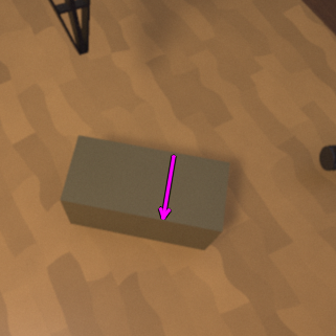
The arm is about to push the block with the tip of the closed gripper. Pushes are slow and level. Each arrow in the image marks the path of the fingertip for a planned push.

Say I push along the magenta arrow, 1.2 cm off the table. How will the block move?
It slides, and turns clockwise by about 30° (seen from above).
